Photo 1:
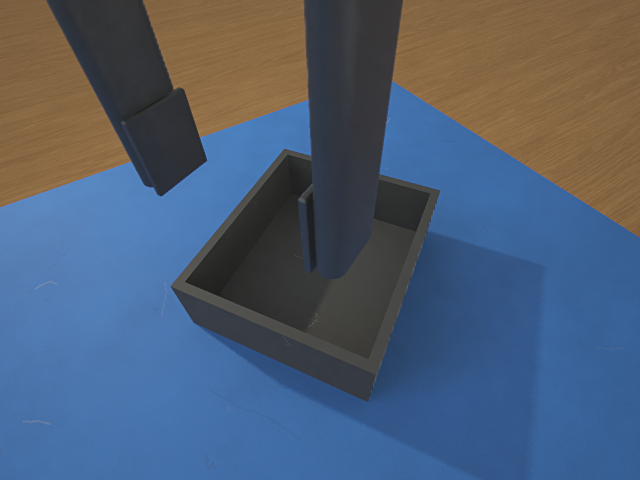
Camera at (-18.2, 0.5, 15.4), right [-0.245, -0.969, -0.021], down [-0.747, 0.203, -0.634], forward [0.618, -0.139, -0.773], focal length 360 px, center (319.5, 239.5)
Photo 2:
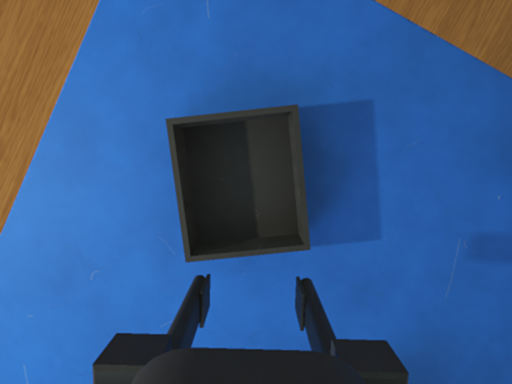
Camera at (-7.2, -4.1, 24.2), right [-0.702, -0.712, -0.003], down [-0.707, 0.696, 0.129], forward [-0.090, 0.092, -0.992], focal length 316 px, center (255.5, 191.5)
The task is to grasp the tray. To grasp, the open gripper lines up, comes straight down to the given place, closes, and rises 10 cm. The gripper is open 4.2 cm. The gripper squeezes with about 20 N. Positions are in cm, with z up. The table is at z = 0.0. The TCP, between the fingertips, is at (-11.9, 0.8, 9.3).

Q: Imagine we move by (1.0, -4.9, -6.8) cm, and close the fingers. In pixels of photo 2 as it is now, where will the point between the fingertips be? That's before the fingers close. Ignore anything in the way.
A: (294, 190)

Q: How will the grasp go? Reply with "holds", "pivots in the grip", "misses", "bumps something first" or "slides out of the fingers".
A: holds
